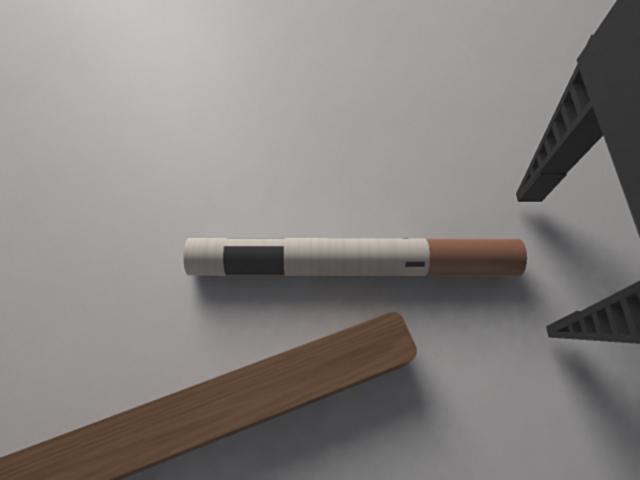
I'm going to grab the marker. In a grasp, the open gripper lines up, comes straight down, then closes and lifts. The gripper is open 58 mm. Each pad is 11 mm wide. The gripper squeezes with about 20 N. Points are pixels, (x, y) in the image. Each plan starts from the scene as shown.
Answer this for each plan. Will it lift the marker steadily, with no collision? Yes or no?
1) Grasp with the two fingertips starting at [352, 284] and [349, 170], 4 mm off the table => Yes
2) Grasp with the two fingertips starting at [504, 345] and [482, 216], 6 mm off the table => Yes
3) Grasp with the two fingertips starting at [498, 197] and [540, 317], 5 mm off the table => Yes
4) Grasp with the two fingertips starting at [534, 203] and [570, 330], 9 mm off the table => No
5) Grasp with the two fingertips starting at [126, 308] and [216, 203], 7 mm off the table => No
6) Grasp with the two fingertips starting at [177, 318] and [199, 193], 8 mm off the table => Yes
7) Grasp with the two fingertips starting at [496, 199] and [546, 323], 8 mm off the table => Yes
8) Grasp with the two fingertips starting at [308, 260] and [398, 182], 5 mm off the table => No
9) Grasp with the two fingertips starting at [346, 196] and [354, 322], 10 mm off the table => No
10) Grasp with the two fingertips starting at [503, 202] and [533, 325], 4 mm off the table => Yes
